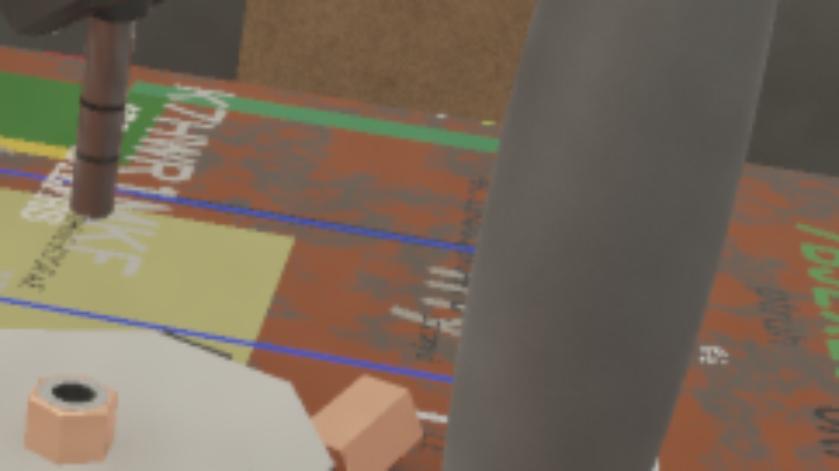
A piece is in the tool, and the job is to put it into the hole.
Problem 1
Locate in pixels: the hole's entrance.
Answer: [73, 393]
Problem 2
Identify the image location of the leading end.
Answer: [91, 214]
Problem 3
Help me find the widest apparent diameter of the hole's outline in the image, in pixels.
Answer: 45
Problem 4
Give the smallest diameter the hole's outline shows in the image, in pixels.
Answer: 20
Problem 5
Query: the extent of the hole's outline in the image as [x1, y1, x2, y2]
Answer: [51, 383, 96, 403]
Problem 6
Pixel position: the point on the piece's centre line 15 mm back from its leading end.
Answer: [102, 114]
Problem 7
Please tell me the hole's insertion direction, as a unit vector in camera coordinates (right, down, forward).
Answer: [-0.09, 0.86, 0.51]
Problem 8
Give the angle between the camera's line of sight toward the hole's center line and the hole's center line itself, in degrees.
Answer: 63
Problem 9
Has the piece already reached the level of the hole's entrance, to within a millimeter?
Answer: no
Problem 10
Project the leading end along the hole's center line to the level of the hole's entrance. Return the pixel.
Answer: [74, 393]
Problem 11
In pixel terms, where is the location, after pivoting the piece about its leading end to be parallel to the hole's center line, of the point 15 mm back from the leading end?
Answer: [100, 111]
